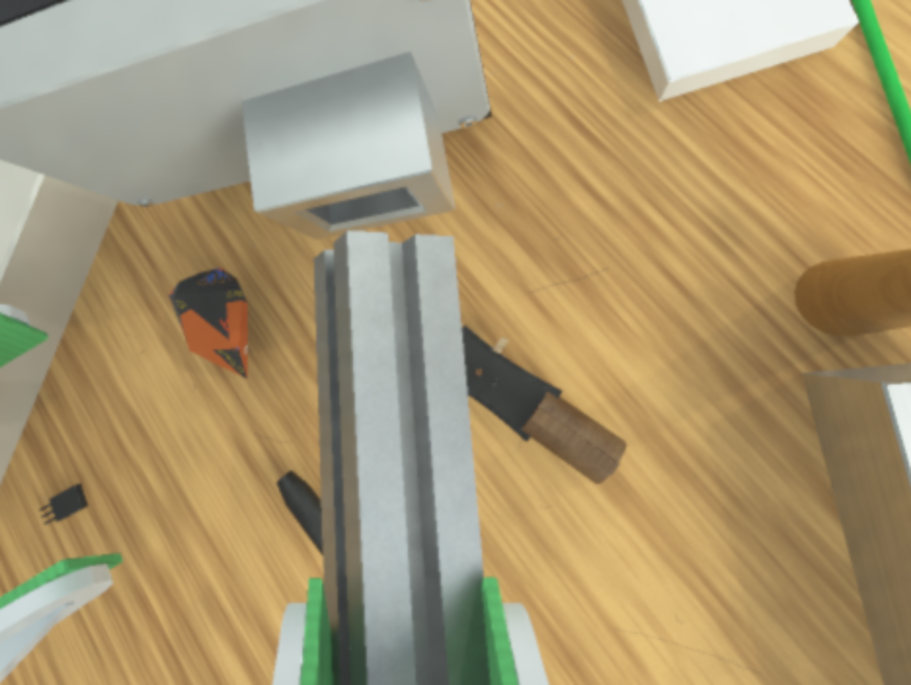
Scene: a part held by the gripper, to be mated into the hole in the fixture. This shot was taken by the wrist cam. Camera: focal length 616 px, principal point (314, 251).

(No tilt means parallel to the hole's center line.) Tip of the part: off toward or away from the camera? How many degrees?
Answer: Away, 4°

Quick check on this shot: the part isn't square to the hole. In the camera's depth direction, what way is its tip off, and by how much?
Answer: Away from the camera, 4°

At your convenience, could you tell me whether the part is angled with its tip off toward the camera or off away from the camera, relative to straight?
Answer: Away

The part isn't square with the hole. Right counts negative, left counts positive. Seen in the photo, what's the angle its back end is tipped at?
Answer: 5°

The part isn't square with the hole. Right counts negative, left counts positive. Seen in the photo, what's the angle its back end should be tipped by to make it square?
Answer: -5°

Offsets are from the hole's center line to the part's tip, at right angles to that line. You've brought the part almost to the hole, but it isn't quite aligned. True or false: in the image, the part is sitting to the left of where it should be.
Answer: False

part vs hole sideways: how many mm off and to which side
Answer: 1.9 mm, right

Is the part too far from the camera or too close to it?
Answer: Too close to the camera, by 9.2 mm.

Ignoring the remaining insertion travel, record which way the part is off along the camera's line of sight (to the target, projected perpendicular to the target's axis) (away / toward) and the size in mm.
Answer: Toward, 9.2 mm

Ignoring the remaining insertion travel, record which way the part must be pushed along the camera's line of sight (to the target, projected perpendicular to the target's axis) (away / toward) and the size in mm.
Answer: Away, 9.2 mm
